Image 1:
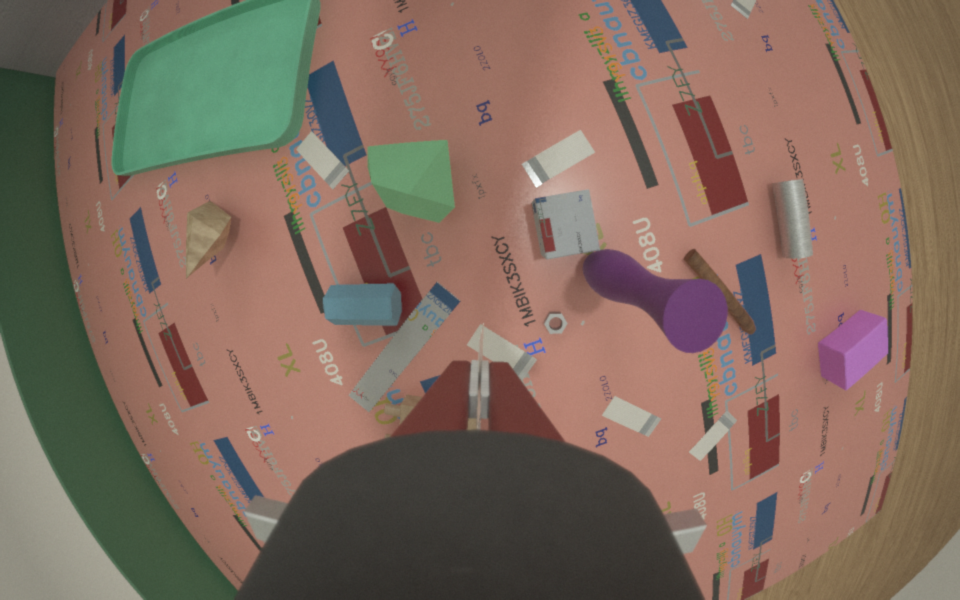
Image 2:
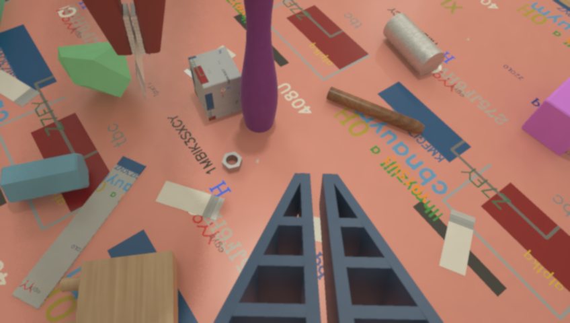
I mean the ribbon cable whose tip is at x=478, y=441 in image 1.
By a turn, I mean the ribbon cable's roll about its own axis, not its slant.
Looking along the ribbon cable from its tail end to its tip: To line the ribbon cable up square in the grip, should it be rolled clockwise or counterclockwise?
Counterclockwise
